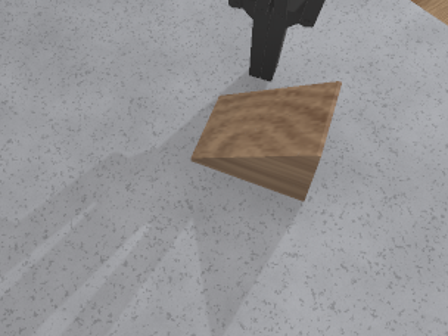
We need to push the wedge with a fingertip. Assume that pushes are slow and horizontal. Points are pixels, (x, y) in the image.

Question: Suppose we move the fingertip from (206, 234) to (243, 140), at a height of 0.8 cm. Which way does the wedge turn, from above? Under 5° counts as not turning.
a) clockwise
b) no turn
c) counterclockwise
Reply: a
